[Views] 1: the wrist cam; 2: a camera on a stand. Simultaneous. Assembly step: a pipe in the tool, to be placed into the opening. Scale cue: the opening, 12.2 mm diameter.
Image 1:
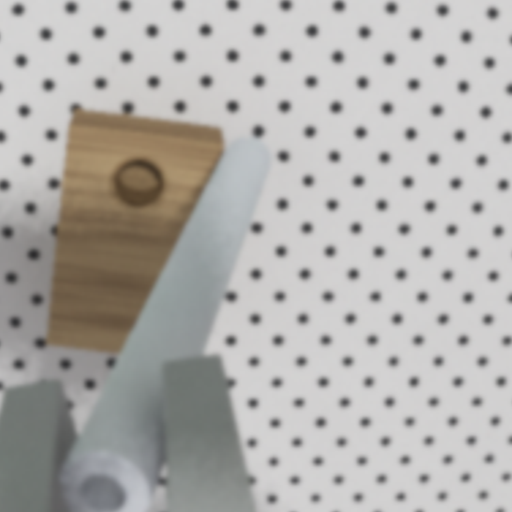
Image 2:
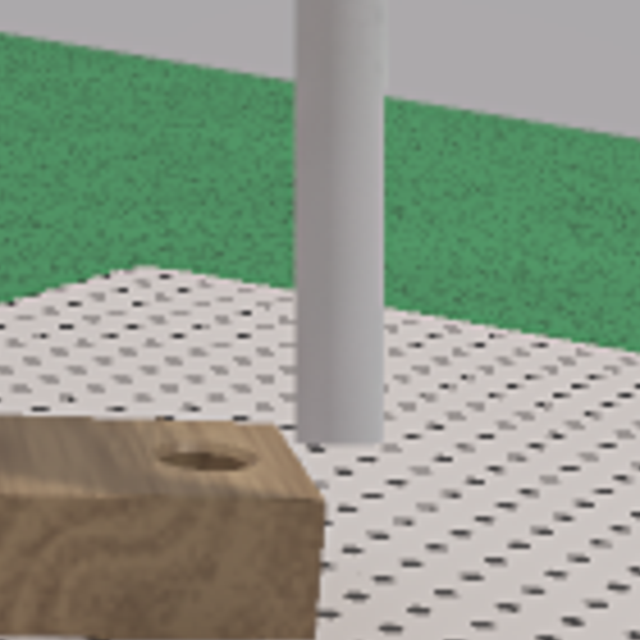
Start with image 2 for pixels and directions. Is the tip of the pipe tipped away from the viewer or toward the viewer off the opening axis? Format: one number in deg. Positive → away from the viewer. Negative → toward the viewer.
-9
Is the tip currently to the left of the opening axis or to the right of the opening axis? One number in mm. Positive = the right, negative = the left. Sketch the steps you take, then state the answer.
Tip at [338, 441], opening at [204, 455]
Gap along the axis ≈ 9.1 mm
Pushed straight in, it lands at [332, 511]
Its miss has a component of 131.6 px to the right
Scale that way ≈ 7.7 px/mm
Offset = 131.6 / 7.7 = 17.1 mm
=> 17.1
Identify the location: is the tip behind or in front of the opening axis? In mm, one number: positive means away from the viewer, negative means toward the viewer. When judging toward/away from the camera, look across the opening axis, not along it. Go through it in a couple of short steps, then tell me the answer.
Image 2: tip at [338, 441], opening at [204, 455]
Image 1: tip at [248, 159], opening at [138, 185]
Let g be the gap along the axis, d the offset away from image 2's camera, and s the offset to the right in image 2
s ≈ 17.1 mm
In image 2 it looks 3.0 mm out along the axis: 0.96 g + 0.26 d - 0.01 s = 3.0
In image 1 it looks 24.4 mm across the axis (right is positive): -0.98 d + 0.2 s = 24.4
Solving: g = 9.1 mm, d = -21.4 mm
=> -21.4
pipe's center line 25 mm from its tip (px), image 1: [234, 191]
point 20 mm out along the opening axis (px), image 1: [135, 210]
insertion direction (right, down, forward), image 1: [0.01, -0.50, 0.87]
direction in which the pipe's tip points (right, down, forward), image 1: [0.19, -0.51, 0.84]
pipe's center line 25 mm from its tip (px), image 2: [339, 239]
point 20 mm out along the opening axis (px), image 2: [215, 308]
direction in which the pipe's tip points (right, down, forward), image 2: [0.00, 0.99, 0.17]
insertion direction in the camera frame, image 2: [-0.09, 0.94, 0.33]
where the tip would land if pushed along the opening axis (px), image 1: [245, 149]
